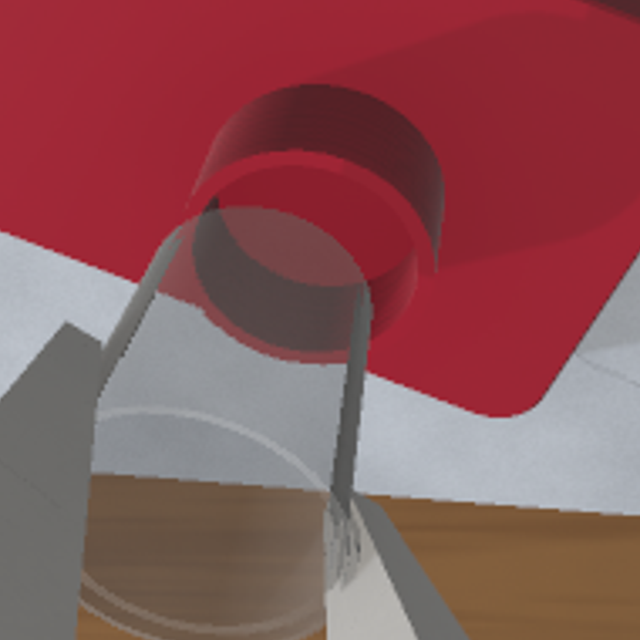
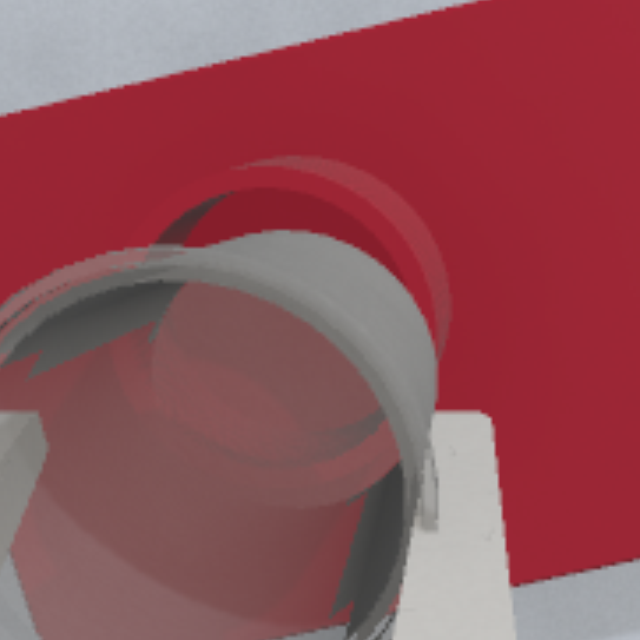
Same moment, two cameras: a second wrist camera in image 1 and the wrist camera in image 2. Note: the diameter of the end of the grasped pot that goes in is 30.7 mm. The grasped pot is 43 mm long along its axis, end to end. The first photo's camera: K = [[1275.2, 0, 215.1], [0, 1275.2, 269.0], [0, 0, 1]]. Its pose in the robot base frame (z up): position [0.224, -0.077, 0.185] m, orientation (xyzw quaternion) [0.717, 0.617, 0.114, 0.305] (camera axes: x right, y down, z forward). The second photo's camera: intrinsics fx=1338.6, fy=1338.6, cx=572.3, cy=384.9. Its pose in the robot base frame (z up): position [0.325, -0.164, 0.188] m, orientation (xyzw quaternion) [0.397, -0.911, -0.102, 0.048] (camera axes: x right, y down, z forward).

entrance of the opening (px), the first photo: (303, 263)
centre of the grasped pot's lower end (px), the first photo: (258, 302)
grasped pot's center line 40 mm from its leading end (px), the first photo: (190, 516)
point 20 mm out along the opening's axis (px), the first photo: (279, 349)
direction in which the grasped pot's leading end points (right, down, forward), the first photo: [0.22, -0.57, 0.79]
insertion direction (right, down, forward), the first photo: [0.21, -0.58, 0.79]
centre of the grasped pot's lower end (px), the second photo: (291, 375)
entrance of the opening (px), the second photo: (272, 331)
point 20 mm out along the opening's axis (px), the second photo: (230, 368)
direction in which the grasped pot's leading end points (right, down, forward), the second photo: [-0.01, -0.23, 0.97]
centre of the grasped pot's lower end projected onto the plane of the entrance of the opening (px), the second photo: (318, 346)
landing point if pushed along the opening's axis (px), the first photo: (279, 237)

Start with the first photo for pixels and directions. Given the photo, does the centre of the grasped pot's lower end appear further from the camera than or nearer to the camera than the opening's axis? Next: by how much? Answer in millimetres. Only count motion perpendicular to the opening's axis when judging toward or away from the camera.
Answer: nearer, 3.4 mm

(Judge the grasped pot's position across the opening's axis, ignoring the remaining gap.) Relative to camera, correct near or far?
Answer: Far

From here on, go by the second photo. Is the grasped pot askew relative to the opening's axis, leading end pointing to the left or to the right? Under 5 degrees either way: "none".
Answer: none
